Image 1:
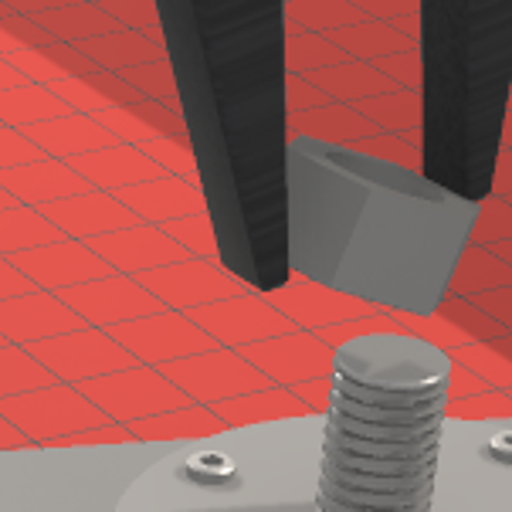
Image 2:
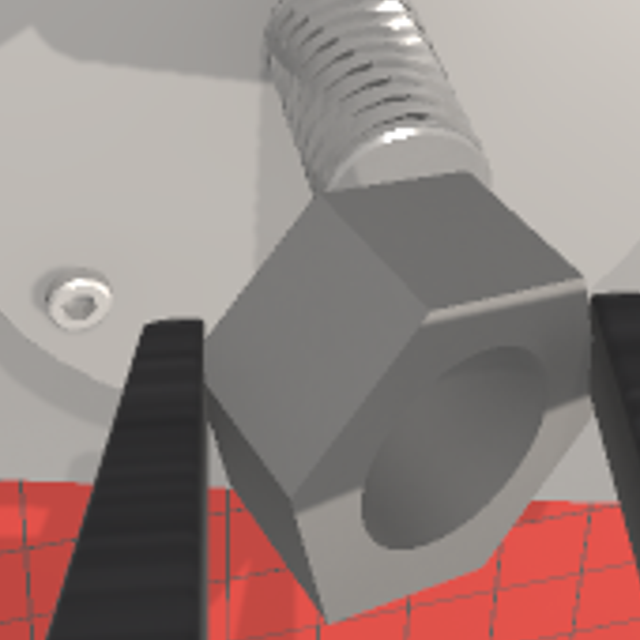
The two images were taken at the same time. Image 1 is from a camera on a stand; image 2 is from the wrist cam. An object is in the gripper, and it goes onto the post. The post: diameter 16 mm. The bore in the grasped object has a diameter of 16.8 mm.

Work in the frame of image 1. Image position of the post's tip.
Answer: [393, 357]
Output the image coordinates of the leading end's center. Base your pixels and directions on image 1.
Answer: [344, 273]
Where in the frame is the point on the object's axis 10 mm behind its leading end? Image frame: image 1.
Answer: [374, 202]
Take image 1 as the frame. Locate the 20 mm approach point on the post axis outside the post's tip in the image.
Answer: [412, 219]
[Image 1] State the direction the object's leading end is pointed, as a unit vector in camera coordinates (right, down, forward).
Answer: [-0.32, 0.87, 0.37]
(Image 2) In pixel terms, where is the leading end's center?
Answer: [348, 322]
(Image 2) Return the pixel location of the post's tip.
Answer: [408, 201]
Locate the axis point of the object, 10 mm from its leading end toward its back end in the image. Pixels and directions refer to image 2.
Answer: [427, 412]
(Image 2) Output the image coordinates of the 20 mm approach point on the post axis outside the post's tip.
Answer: [483, 387]
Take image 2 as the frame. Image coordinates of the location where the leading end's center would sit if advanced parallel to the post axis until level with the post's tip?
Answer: [309, 202]
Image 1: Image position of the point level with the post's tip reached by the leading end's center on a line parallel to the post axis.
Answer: [332, 365]
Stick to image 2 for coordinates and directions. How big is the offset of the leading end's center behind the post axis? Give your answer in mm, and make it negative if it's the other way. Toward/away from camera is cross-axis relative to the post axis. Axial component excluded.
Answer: -4.1
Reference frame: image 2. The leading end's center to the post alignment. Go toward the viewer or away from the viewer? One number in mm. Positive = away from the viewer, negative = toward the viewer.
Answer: 4.1
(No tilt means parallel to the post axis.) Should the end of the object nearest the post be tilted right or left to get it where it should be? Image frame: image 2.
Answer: right
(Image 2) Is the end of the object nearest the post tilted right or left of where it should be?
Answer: left
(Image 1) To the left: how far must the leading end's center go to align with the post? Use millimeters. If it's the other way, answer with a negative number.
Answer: -7.8
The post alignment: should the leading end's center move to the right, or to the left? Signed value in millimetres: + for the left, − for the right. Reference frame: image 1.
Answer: -7.8
